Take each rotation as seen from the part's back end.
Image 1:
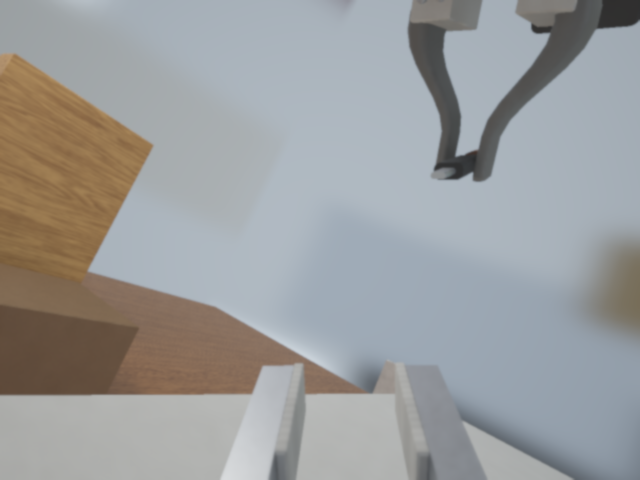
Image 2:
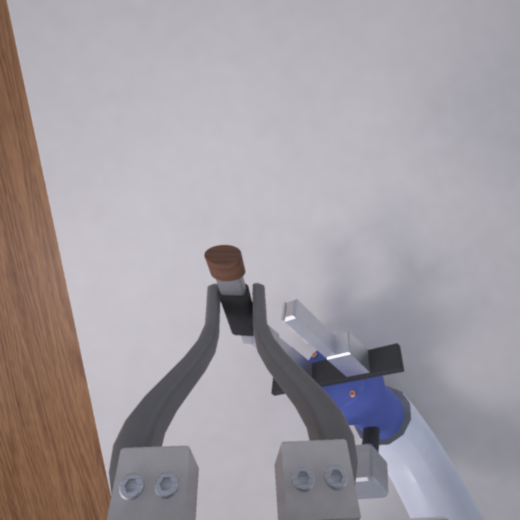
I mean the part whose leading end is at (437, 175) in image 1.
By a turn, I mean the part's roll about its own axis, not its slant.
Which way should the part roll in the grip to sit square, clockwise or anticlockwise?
anticlockwise
